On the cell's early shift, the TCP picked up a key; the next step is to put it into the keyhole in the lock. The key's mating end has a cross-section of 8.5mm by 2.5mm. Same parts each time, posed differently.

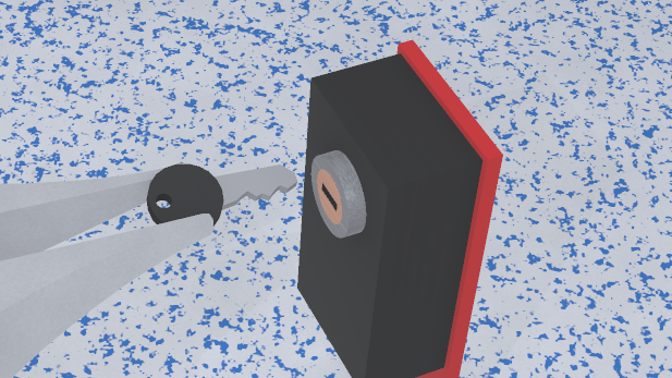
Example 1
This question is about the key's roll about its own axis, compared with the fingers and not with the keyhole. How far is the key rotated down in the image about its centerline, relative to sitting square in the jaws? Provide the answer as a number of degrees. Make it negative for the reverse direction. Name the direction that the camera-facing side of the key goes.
+22.6
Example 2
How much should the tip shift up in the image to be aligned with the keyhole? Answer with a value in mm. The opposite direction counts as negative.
-6.7
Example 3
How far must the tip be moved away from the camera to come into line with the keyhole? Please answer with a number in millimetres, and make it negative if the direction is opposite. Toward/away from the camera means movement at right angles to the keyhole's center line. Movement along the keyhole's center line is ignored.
+1.6
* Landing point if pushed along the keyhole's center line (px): (324, 170)

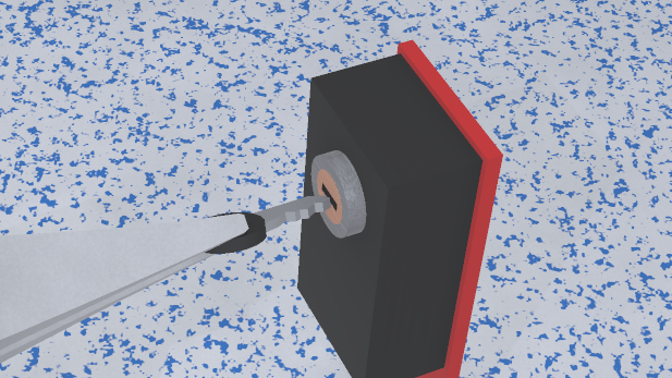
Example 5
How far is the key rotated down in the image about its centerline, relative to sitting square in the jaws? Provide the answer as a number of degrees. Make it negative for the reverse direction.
+30.7
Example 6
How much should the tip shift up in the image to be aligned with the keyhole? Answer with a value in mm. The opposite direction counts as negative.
+1.0
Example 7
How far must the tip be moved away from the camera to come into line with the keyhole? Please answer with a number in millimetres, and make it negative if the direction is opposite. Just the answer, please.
-1.3
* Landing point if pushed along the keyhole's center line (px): (329, 201)

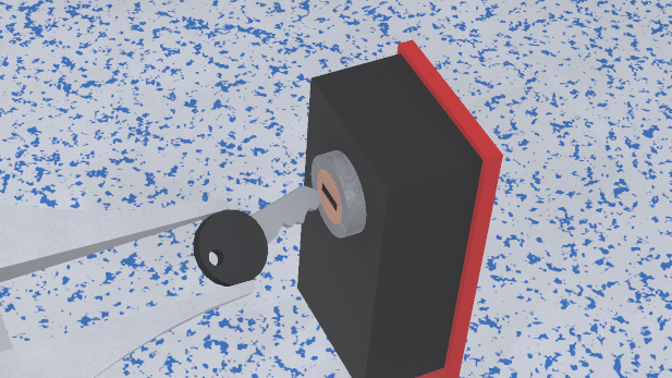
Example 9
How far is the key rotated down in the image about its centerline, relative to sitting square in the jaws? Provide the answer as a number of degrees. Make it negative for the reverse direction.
+5.6
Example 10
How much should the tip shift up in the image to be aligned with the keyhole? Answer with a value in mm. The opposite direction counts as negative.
-1.2
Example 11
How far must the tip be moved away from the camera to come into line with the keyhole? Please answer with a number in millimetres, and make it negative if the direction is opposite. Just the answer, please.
-1.0
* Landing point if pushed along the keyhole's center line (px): (326, 192)
